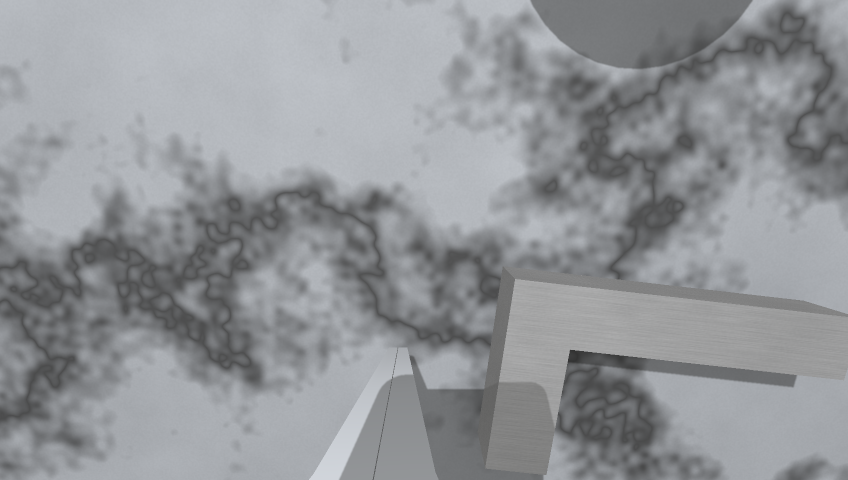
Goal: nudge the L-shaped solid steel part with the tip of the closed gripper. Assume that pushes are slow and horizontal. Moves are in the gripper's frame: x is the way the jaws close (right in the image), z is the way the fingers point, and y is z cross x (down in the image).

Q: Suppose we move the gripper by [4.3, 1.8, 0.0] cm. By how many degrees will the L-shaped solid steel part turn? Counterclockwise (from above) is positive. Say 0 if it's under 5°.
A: 10
